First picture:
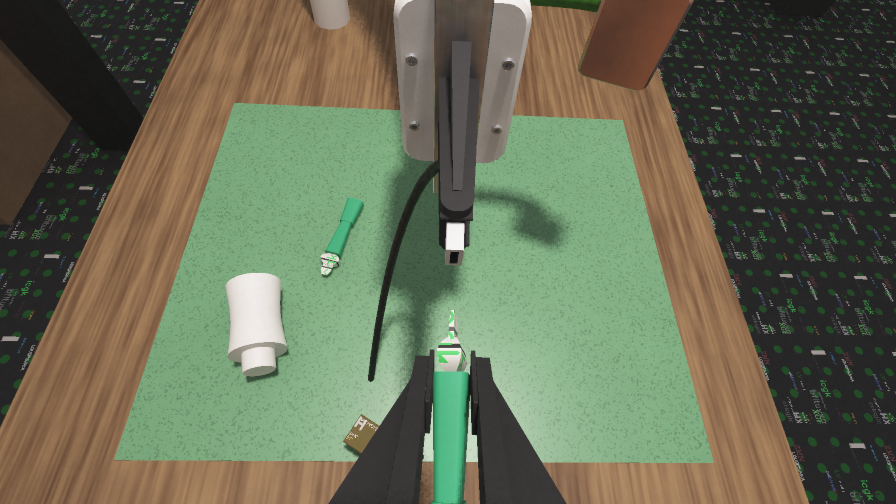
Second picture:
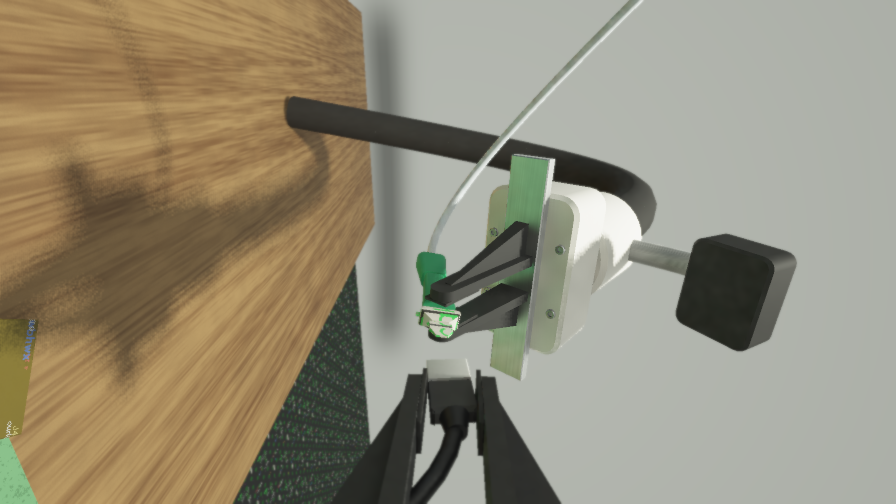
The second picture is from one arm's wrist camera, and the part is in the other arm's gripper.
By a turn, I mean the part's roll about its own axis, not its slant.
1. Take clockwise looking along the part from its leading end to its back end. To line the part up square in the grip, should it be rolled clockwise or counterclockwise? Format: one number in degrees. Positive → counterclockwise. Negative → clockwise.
+8

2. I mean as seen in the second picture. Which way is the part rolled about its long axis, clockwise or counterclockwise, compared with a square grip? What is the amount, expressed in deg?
Clockwise, 8°

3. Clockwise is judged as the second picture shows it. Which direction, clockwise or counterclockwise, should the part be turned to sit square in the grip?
Counterclockwise

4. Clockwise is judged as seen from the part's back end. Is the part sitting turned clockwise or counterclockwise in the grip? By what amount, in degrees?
Counterclockwise, 8°
